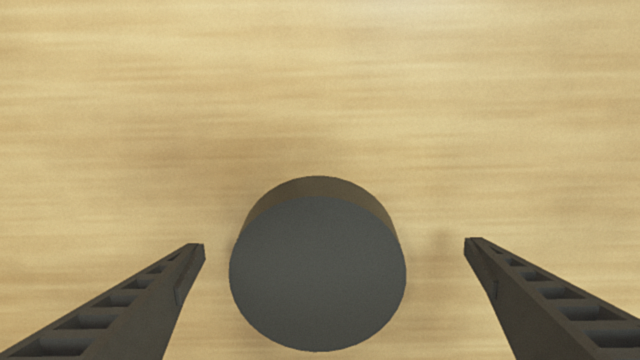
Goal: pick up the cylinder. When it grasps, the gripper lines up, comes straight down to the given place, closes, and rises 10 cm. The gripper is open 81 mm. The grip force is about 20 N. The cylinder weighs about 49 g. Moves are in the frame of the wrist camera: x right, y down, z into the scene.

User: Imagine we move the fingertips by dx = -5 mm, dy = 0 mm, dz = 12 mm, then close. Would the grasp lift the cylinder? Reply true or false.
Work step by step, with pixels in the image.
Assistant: Open fingertips: (198, 244) and (436, 239)
Their height above the table: 12 mm
Way in: clear.
The fingers overlap it by 8 mm from their tips.
Width at the pads: 56 mm
Once gripped, the pads press on it about 10° from head-on.
Weight: about 49 g
Center of mass: (317, 263), 9 mm horizontally from the middle of where it's gripped
The pads can hold that.
Answer: true

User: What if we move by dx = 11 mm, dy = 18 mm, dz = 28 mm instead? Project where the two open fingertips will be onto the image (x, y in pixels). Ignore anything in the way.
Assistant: (252, 286) and (468, 282)

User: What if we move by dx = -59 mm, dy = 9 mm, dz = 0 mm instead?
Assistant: (19, 279) and (274, 274)

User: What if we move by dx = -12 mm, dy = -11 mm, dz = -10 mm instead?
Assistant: (155, 218) and (433, 212)
